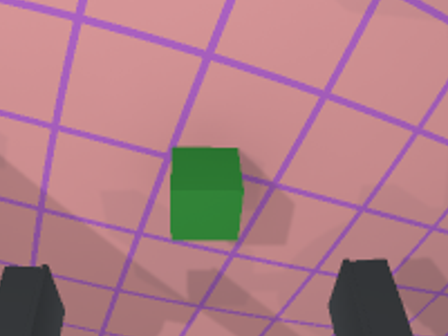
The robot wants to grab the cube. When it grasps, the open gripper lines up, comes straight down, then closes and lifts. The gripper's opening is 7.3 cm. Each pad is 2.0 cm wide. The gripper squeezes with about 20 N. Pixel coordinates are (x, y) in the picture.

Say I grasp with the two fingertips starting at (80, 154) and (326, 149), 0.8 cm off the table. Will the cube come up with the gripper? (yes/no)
yes
